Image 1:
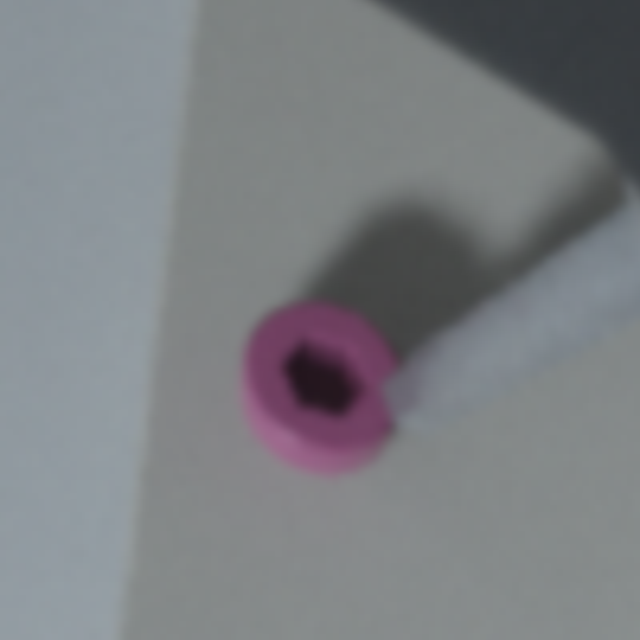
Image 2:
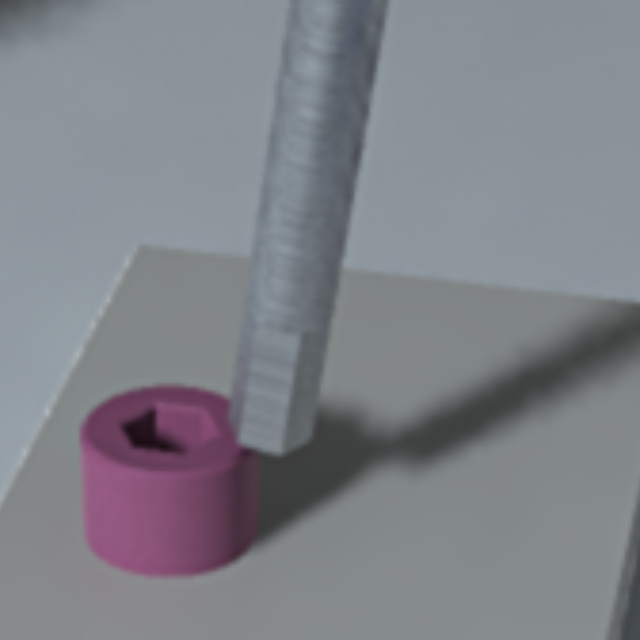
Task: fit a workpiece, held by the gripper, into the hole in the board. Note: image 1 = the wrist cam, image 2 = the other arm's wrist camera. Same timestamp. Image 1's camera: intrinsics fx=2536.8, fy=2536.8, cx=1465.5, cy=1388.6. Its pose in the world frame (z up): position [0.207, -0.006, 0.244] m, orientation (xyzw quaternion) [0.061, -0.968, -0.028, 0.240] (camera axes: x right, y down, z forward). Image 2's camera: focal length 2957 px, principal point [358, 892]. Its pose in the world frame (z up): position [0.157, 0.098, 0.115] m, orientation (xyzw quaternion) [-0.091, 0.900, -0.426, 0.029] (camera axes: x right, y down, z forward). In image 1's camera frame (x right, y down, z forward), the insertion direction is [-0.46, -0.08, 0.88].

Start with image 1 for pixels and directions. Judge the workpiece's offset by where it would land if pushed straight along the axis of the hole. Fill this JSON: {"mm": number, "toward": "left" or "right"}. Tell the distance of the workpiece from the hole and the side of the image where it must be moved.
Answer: {"mm": 6.8, "toward": "left"}
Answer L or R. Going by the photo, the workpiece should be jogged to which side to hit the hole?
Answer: L
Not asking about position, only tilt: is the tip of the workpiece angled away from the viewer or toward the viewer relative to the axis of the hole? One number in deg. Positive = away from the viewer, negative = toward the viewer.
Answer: 3
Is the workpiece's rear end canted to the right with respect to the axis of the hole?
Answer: Yes
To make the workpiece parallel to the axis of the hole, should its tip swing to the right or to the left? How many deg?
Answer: 9° right
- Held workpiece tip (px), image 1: [416, 398]
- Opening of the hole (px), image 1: [325, 375]
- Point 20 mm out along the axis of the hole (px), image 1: [342, 303]
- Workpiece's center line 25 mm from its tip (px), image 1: [496, 348]
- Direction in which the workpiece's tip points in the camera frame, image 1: [-0.57, -0.16, 0.80]
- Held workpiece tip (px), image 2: [268, 433]
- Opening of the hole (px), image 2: [168, 427]
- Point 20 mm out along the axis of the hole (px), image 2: [164, 149]
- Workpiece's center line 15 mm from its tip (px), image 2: [299, 241]
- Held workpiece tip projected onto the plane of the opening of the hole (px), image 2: [268, 440]
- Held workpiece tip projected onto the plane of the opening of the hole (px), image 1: [415, 400]
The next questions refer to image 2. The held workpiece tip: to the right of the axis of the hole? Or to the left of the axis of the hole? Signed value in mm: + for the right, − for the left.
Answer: 6.7
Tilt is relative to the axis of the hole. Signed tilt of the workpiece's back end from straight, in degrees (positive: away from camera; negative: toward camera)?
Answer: -6°
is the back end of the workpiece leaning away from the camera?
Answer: no
